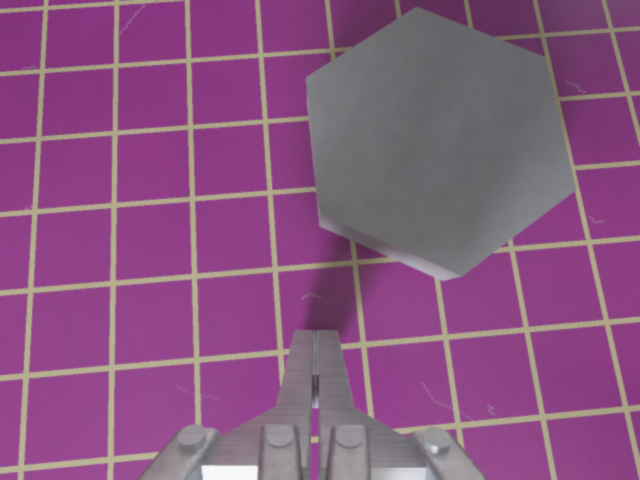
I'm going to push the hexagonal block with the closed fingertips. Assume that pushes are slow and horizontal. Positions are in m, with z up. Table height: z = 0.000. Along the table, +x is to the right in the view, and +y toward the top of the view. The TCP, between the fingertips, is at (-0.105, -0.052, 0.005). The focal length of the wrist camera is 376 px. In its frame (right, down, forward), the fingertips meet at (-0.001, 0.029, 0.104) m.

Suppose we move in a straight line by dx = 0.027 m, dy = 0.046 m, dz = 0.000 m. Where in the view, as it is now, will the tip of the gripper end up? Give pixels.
(406, 186)

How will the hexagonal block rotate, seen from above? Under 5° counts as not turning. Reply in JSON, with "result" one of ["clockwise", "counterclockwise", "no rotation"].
{"result": "no rotation"}

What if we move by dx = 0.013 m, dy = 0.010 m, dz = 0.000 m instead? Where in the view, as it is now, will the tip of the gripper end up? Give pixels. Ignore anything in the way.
(361, 309)

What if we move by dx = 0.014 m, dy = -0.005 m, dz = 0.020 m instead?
(379, 375)

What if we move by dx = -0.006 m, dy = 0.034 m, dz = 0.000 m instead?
(296, 225)
